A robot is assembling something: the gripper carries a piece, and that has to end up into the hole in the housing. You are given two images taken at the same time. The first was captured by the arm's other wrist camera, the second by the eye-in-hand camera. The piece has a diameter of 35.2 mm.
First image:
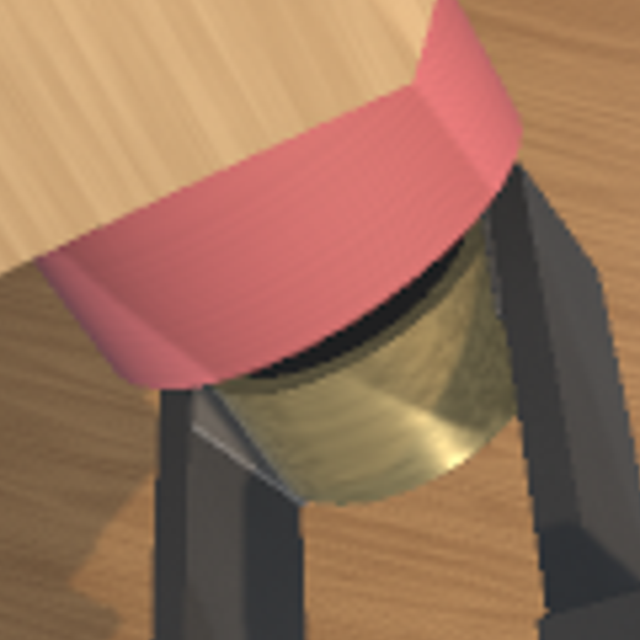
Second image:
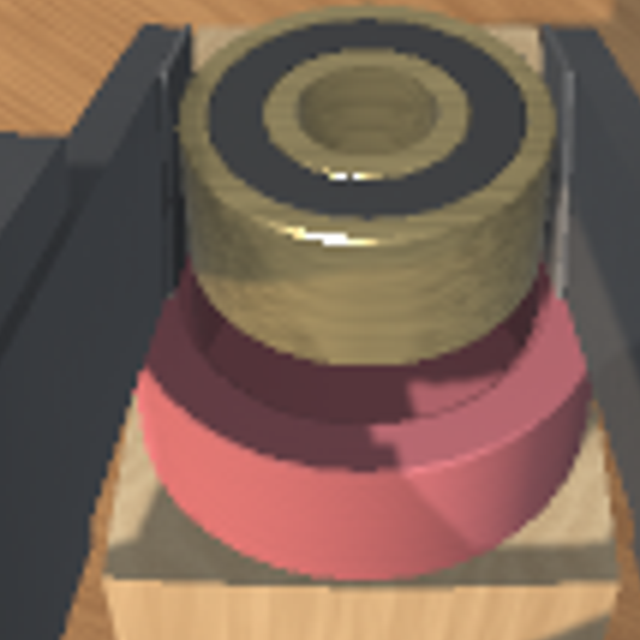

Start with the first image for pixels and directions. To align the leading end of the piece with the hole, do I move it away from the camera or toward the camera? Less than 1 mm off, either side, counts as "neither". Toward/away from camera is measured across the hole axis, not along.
neither
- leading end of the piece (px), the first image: (340, 283)
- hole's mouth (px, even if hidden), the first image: (307, 228)
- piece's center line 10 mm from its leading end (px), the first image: (385, 352)
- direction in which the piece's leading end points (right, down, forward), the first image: [-0.47, -0.79, -0.40]
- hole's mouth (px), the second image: (364, 281)
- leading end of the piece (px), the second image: (366, 233)
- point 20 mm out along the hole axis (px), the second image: (365, 134)
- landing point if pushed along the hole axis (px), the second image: (365, 283)
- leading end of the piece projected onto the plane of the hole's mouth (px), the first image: (306, 229)
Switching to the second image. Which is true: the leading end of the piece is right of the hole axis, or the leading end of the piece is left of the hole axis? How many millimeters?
0 mm
